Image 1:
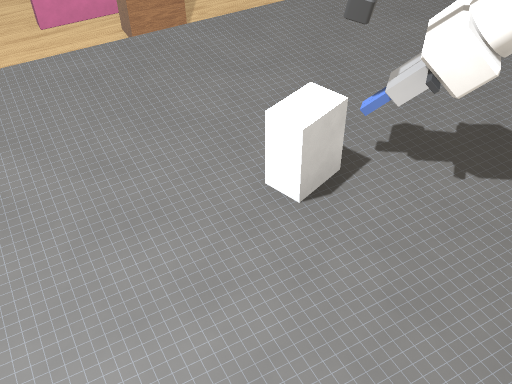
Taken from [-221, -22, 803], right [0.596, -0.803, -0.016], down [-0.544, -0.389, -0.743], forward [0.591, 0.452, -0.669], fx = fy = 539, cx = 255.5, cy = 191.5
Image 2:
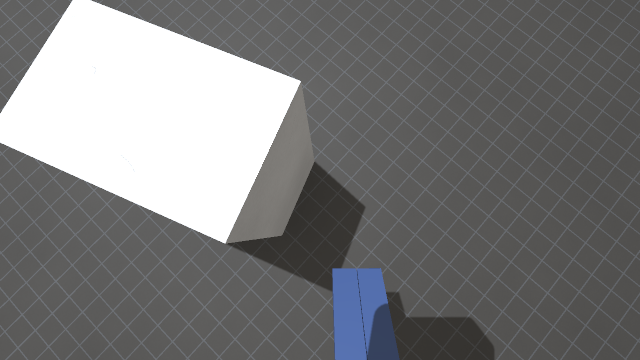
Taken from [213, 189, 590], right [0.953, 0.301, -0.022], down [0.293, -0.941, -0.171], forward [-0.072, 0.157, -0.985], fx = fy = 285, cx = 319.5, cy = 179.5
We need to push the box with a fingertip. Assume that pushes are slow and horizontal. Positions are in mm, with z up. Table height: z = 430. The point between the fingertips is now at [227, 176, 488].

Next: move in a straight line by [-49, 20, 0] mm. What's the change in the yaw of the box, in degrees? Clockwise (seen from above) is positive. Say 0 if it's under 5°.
0
